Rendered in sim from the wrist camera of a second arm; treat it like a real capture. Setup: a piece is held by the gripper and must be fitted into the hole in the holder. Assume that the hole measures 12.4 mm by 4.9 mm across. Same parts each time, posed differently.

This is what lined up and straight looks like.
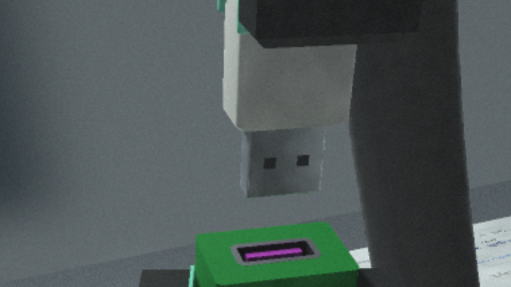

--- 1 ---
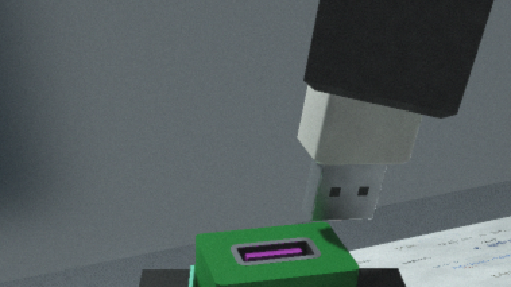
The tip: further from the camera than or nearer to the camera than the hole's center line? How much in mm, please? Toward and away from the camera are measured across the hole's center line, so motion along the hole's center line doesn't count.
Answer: further, 11.6 mm

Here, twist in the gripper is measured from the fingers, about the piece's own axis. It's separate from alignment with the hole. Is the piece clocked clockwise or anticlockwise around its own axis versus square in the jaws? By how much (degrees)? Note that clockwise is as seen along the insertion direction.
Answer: anticlockwise, 29°
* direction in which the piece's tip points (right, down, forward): [-0.15, 0.78, 0.61]

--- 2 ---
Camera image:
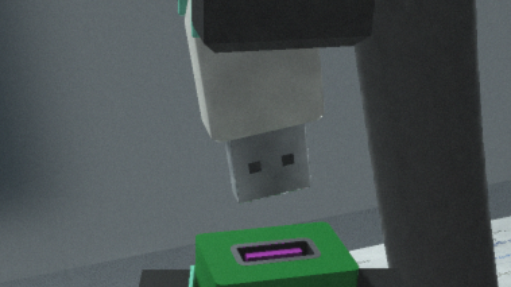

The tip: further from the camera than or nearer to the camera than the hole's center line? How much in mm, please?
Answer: further, 0.8 mm
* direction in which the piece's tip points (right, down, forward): [0.14, 0.78, 0.62]

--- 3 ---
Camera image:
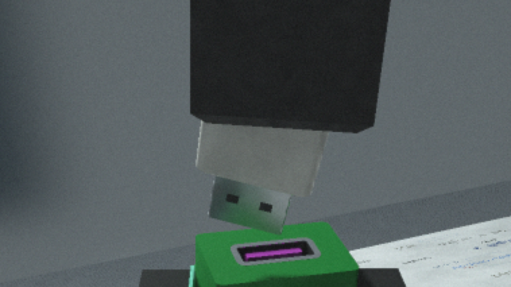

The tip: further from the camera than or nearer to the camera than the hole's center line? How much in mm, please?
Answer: nearer, 1.5 mm

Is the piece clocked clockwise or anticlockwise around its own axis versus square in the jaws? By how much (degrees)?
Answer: clockwise, 4°
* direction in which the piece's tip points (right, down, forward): [-0.13, 0.54, 0.83]
